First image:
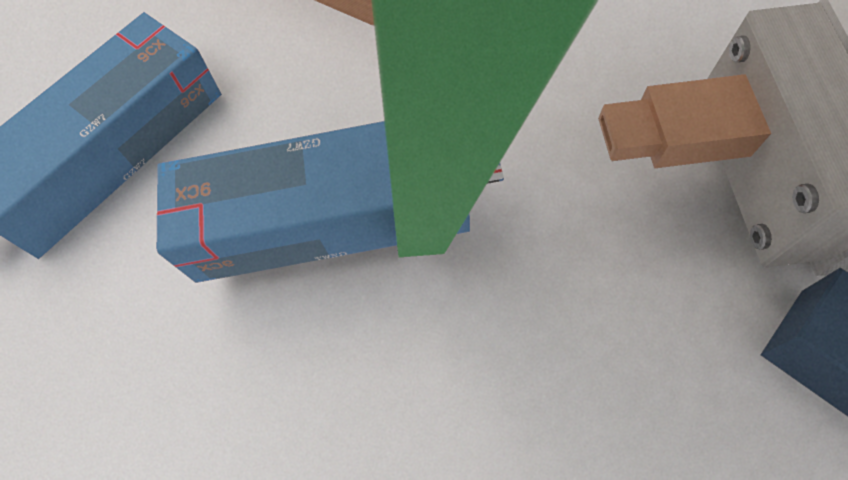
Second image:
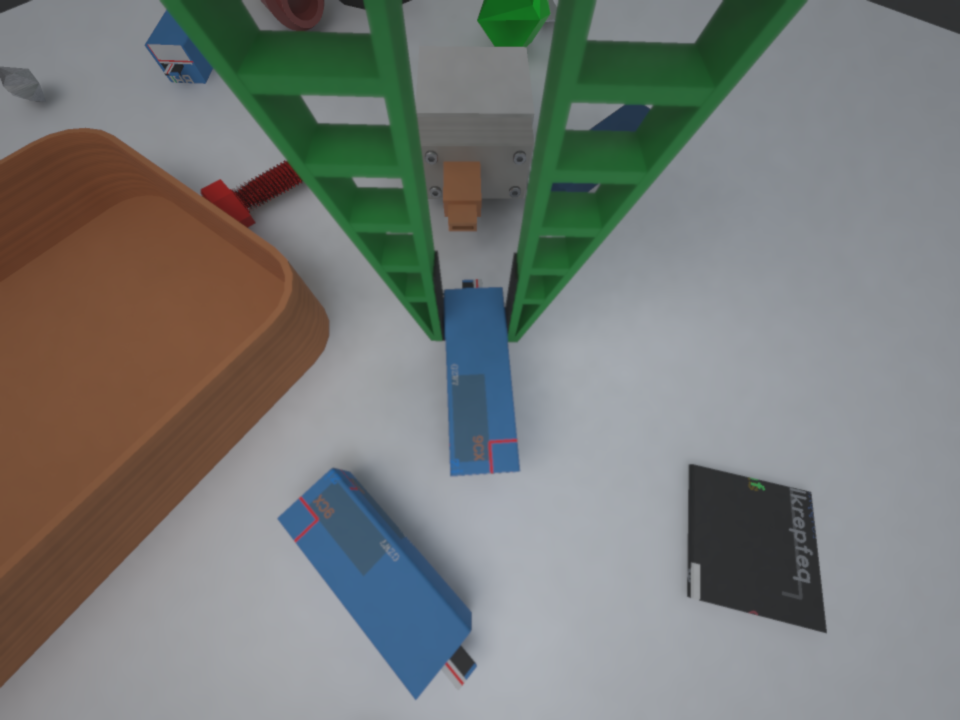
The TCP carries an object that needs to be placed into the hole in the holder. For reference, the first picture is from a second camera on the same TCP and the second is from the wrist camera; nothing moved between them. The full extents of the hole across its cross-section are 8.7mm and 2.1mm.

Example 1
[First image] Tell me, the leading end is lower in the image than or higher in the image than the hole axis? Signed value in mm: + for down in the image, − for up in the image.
+4.0

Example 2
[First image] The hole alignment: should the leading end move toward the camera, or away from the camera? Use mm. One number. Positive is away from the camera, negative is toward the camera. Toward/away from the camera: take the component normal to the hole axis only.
0.0

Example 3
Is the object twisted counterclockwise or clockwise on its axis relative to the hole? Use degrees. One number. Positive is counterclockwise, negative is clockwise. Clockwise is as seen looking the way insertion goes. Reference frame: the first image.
0

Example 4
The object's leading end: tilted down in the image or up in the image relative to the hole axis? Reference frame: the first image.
Up

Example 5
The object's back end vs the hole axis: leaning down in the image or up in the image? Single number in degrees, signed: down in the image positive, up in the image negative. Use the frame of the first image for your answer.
+4

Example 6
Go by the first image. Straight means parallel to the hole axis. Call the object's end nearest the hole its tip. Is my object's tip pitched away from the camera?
No.

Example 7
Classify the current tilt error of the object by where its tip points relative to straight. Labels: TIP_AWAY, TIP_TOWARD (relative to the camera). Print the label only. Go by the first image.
TIP_TOWARD

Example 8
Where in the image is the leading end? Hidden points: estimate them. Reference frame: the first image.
(500, 164)

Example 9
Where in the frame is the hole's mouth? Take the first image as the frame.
(606, 133)

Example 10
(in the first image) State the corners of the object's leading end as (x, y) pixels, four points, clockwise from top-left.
(496, 147), (504, 178), (504, 181), (496, 150)

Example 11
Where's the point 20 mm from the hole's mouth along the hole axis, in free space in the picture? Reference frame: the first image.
(516, 143)

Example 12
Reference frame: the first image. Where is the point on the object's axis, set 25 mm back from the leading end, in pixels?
(388, 185)

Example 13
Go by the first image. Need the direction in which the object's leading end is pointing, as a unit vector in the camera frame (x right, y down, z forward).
[0.98, -0.18, -0.01]

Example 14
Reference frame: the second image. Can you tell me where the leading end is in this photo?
(471, 280)

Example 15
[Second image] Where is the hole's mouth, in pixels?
(462, 227)

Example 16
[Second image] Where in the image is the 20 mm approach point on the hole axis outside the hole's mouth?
(463, 268)

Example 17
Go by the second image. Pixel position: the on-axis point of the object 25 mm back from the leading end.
(475, 339)

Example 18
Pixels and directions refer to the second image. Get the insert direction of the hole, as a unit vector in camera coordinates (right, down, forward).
[-0.02, -0.93, 0.37]

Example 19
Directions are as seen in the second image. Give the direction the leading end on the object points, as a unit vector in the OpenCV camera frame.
[-0.06, -0.95, 0.31]

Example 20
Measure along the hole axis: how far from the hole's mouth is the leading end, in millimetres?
24.0 mm

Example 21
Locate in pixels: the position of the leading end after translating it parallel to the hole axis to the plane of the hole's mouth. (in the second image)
(470, 231)

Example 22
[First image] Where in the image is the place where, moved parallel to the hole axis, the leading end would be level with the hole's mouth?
(607, 151)
